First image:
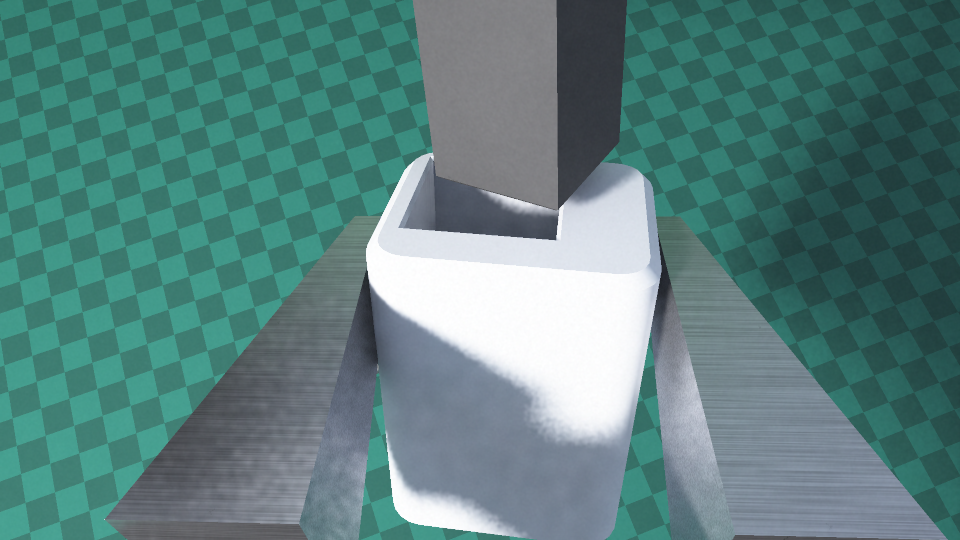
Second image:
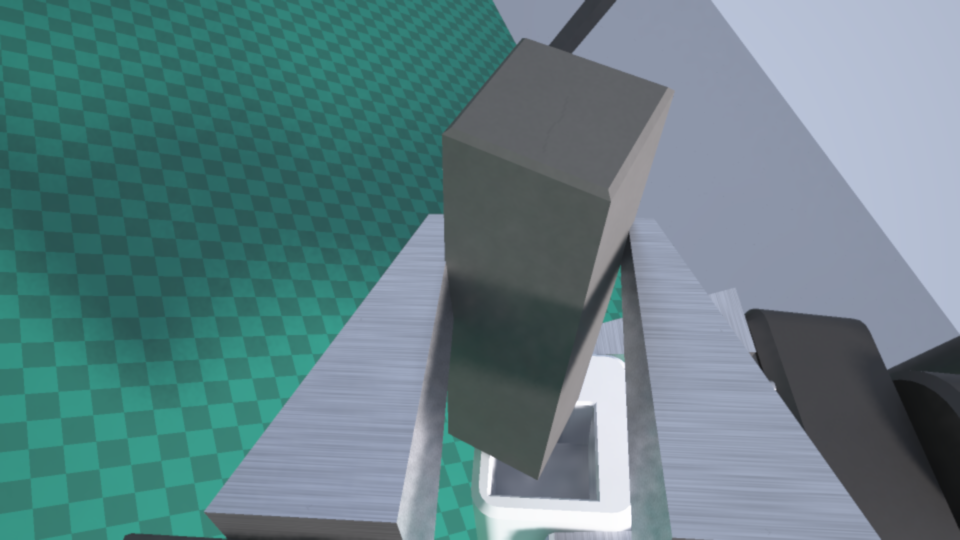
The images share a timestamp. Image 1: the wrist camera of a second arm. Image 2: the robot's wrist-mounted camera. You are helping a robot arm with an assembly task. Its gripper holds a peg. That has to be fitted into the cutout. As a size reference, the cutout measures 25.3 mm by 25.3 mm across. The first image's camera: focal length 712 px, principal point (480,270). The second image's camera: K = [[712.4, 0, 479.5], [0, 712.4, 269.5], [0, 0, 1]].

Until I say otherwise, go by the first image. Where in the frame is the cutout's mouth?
(489,194)
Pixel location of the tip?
(529,163)
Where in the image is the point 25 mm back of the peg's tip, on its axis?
(524,28)
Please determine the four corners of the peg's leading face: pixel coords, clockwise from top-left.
(443,178), (507,123), (612,147), (555,210)
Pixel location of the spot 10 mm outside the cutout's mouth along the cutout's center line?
(489,142)
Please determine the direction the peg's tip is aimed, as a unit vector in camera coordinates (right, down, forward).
[0.07, 0.77, 0.63]
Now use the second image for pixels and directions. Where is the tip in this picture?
(514,417)
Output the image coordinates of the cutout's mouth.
(544,447)
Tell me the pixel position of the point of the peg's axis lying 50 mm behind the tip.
(531,308)
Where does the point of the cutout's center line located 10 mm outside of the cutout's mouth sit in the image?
(544,427)
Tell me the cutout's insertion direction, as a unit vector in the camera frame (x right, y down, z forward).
[0.05, 0.65, 0.76]
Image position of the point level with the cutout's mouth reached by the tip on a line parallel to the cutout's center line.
(514,422)
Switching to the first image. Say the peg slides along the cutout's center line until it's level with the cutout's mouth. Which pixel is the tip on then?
(528,176)
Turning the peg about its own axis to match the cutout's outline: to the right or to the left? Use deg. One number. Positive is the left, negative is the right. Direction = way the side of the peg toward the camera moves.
-24
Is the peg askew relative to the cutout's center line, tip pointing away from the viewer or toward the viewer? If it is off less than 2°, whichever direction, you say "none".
away
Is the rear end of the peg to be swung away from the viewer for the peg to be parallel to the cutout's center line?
yes
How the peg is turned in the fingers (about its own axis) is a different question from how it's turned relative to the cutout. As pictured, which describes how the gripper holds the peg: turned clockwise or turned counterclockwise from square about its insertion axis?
It's held turned clockwise from square.
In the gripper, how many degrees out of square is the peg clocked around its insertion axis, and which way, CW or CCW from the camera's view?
24° CW
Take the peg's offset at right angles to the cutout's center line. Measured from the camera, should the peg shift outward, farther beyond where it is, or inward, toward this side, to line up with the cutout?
Inward
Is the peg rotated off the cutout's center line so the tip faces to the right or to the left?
right
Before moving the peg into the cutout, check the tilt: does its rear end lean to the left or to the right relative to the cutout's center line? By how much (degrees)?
left, 4°
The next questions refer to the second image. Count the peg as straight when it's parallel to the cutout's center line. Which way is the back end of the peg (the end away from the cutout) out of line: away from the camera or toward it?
Toward it
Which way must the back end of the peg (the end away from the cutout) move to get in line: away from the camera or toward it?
Away from the camera
